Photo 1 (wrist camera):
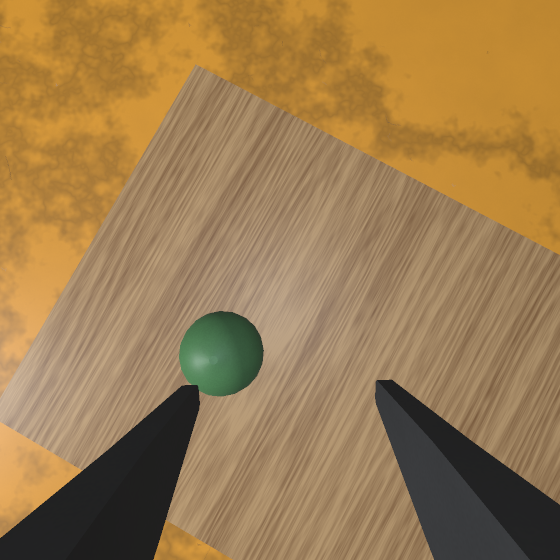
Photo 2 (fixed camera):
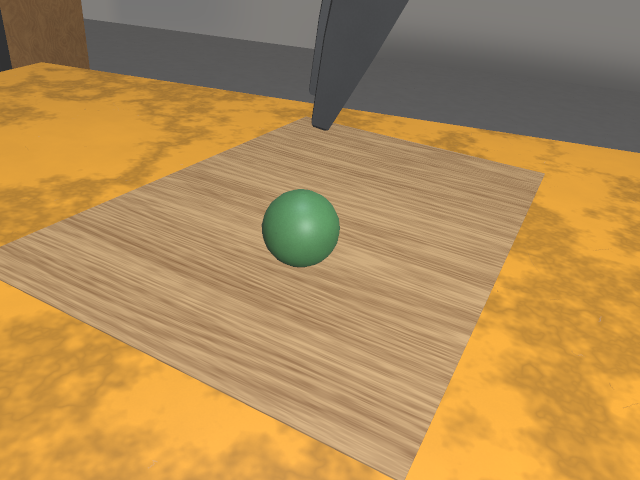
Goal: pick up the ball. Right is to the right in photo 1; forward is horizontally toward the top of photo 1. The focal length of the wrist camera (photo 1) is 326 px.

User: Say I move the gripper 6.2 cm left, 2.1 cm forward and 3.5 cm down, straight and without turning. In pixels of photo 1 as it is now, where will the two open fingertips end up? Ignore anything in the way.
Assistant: (94, 330) and (229, 326)

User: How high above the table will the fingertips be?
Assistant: 5.2 cm

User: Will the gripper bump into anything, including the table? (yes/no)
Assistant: no

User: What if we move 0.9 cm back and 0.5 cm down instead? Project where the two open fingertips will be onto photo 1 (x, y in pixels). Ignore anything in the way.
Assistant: (202, 413) and (372, 409)

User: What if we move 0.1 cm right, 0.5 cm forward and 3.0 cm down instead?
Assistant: (217, 365) and (359, 361)
